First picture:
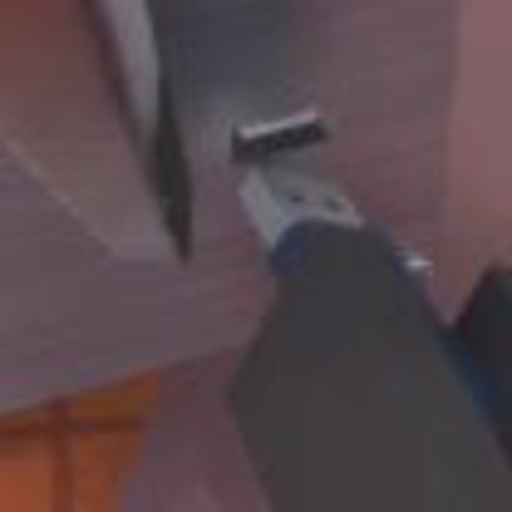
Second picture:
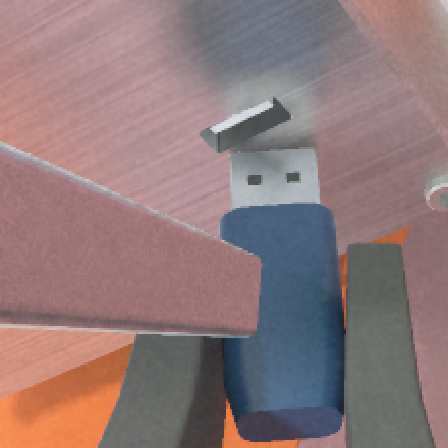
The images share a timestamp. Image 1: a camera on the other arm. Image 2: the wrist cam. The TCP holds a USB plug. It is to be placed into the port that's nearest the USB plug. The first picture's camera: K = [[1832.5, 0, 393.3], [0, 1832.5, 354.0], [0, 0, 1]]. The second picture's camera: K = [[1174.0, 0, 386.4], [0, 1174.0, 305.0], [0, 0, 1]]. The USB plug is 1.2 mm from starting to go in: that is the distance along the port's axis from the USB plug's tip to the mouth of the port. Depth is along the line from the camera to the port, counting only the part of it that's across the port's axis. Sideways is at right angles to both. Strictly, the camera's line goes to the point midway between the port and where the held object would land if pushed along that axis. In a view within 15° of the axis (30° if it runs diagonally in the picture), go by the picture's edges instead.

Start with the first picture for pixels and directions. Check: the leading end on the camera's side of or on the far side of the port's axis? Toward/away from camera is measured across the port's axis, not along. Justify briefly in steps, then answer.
The first picture: leading end at (286, 186), port at (282, 135)
The second picture: leading end at (273, 159), port at (245, 125)
Let g be the gap along the axis, d the offset away from the first picture's camera, and s the offset to the right in the first picture
s ≈ -2.7 mm
In the first picture it looks 5.3 mm out along the axis: 0.7 g + 0.71 d + 0.01 s = 5.3
In the second picture it looks 3.8 mm across the axis (right is positive): 0.83 d + 0.55 s = 3.8
Solving: g = 1.2 mm, d = 6.4 mm
So: Far side
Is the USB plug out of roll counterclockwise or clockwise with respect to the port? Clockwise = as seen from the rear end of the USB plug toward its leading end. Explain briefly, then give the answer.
Across its leading end, its midline runs from (278, 201) to (295, 171)
Matched to the port, that would run from (286, 201) to (286, 171)
So it's rolled about 29° clockwise
So: Clockwise
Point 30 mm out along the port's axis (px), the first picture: (391, 307)
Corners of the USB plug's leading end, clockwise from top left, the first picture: (253, 163), (336, 179), (318, 209), (235, 193)
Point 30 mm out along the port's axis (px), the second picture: (252, 300)
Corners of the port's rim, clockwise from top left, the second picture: (196, 132), (273, 95), (293, 117), (218, 153)
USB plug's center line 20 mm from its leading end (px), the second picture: (280, 271)
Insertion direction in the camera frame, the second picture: [-0.10, -0.80, 0.59]
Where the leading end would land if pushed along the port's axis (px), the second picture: (273, 153)
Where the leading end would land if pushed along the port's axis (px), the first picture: (282, 180)
